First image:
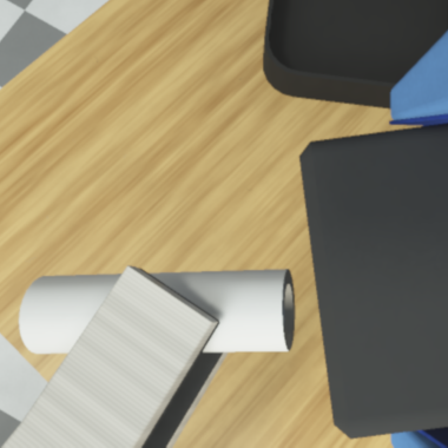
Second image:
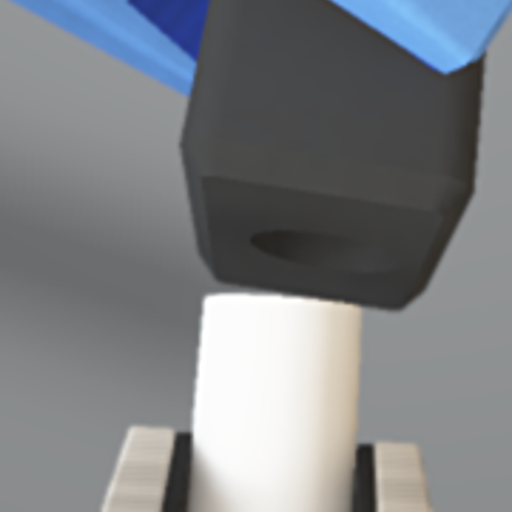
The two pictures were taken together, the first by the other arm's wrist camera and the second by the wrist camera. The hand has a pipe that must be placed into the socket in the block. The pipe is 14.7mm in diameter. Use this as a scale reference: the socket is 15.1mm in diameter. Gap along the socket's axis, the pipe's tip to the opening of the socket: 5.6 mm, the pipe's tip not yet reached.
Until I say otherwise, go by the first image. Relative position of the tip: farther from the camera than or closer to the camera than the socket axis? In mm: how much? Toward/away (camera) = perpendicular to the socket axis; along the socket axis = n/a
3 mm closer
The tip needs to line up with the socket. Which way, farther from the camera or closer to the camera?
farther
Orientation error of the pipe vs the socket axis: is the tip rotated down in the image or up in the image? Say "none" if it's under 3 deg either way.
down
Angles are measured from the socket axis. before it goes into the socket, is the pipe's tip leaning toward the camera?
yes
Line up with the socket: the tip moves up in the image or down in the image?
up
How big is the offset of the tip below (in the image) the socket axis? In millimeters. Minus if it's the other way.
+3
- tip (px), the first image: (288, 309)
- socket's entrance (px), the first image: (317, 291)
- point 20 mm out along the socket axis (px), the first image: (214, 305)
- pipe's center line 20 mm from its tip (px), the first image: (184, 311)
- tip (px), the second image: (283, 303)
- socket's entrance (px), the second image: (325, 252)
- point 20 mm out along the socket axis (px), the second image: (292, 487)
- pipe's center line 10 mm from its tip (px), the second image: (275, 425)
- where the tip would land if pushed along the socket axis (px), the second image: (293, 240)
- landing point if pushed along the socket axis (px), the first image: (319, 305)
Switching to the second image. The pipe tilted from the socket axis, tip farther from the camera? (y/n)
no
